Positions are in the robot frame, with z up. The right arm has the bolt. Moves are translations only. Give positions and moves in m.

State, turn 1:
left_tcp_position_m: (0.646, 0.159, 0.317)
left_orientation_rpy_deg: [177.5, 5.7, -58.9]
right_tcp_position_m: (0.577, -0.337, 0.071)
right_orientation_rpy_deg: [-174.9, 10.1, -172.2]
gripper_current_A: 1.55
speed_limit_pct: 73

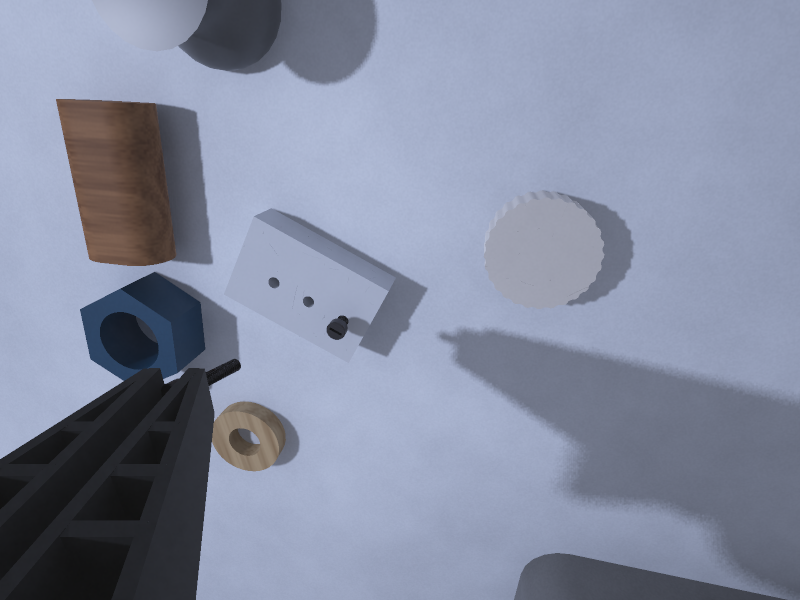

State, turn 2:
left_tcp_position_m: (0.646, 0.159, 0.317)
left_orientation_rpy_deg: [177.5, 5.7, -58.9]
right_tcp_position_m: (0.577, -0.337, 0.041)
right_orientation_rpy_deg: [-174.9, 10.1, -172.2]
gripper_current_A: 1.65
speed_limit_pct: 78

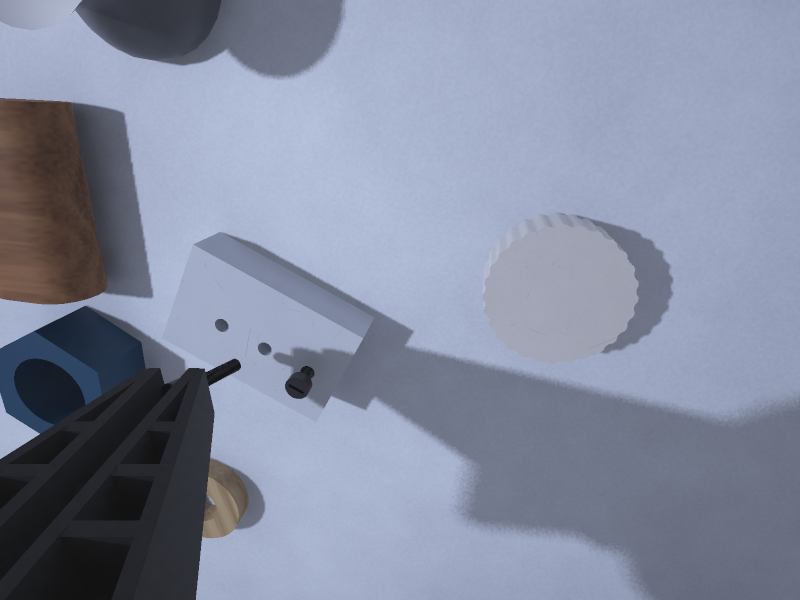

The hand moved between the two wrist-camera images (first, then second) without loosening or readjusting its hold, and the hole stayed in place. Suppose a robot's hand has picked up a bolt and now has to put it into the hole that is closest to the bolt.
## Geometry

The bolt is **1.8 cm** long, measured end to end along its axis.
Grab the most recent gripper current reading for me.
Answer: 1.65 A

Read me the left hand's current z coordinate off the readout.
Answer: 0.317 m

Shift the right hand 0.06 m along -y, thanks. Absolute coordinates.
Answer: (0.577, -0.397, 0.041)

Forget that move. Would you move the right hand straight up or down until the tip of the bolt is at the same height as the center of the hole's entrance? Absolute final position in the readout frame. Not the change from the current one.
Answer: (0.577, -0.337, 0.033)
